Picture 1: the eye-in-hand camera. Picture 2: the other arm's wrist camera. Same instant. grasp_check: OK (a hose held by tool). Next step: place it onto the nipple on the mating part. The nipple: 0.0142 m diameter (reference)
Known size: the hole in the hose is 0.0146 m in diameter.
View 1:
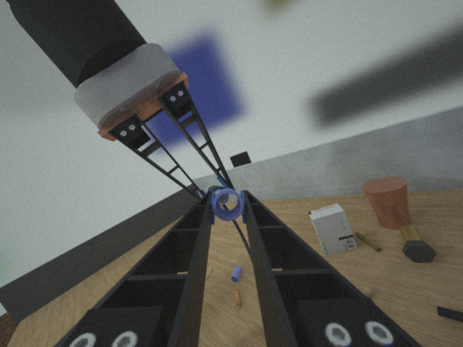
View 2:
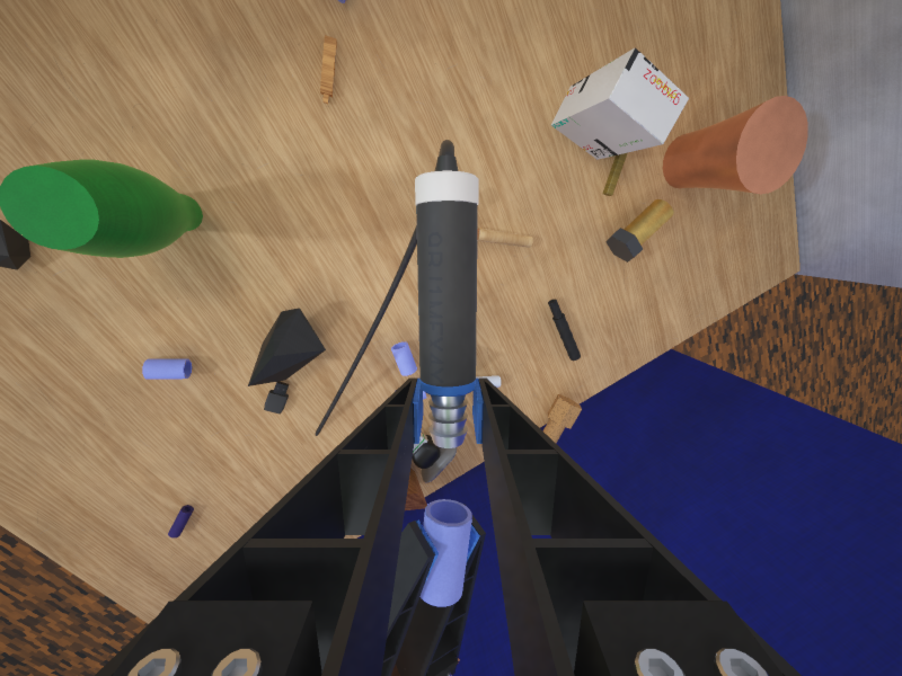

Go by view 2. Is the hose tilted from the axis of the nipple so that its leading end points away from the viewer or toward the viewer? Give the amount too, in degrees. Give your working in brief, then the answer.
Leading end at (448, 511)
30 mm back along its center line: (439, 584)
If it were straight, that would be at (449, 578)
The difference has a component of 6.8 px toward the viewer
At about 2.16 px/mm, that's 6.8 / 2.16 = 3.1 mm
Its rear end leans asin(3.1 / 30) = 6° that way, so its leading end points away from the viewer
Answer: 6 degrees away
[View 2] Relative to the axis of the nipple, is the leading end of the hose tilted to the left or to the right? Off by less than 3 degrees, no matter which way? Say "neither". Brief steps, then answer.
Leading end at (448, 511)
30 mm back along its center line: (439, 584)
If it were straight, that would be at (449, 578)
The difference has a component of 9.3 px to the left
At about 2.53 px/mm, that's 9.3 / 2.53 = 3.7 mm
Its rear end leans asin(3.7 / 30) = 7° that way, so its leading end points to the right
Answer: right
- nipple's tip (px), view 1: (222, 197)
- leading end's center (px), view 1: (228, 200)
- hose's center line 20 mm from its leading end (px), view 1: (228, 203)
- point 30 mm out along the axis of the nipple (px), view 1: (228, 200)
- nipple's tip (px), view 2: (448, 440)
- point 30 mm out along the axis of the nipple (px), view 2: (448, 512)
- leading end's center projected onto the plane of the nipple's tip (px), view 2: (448, 440)
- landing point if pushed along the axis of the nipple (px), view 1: (222, 197)
